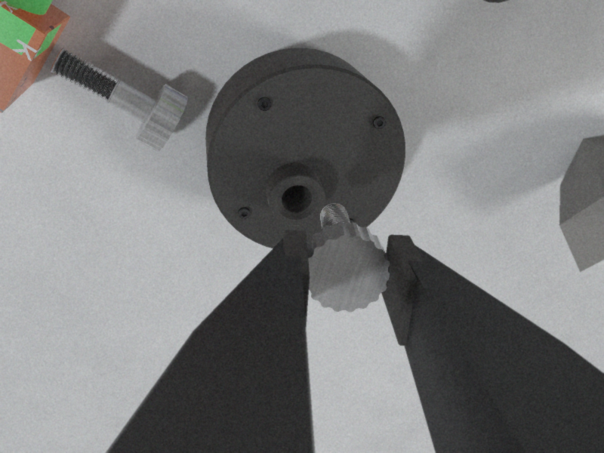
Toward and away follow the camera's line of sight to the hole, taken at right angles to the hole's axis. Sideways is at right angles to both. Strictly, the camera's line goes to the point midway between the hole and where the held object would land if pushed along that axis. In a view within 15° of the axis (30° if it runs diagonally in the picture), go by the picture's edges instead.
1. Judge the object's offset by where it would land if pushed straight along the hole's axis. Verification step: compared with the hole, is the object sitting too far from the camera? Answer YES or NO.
YES
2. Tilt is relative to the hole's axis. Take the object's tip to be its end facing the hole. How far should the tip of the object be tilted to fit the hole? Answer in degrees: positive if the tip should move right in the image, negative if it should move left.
-6°
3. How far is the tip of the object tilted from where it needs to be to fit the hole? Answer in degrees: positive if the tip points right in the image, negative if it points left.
+6°
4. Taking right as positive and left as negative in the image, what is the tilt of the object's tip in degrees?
6°
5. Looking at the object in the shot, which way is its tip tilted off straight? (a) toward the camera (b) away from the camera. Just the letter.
b
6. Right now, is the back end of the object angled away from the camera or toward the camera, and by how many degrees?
Toward the camera, 10 degrees
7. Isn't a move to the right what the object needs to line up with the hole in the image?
No
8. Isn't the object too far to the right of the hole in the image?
Yes
